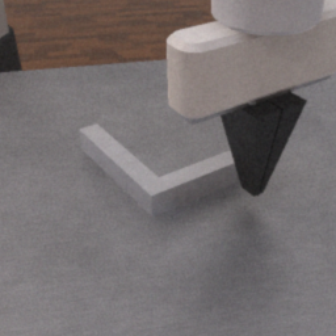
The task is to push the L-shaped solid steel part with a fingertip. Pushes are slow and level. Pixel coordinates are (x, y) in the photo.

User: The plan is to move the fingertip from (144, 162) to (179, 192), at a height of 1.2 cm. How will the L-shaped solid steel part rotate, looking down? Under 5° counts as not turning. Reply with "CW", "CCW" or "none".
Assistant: none
